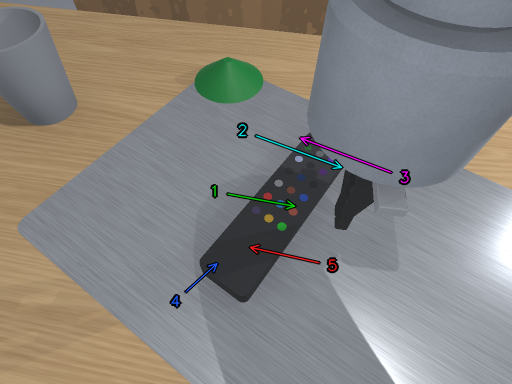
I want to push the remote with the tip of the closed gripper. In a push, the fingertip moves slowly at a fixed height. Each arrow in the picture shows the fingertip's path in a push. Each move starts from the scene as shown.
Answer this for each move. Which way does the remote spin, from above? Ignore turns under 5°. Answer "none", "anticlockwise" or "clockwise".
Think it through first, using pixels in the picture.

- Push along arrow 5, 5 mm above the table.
Center of mass: (282, 206)
Path: (319, 262) to (250, 247)
Looking along the push, its line passes 40 mm left of the center of mass.
Pushing on the left turns it clockwise.
Answer: clockwise

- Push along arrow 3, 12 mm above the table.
Center of mass: (282, 206)
Path: (391, 172) to (300, 138)
Looking along the push, its line passes 74 mm right of the center of mass.
Pushing on the right turns it counterclockwise.
Answer: anticlockwise
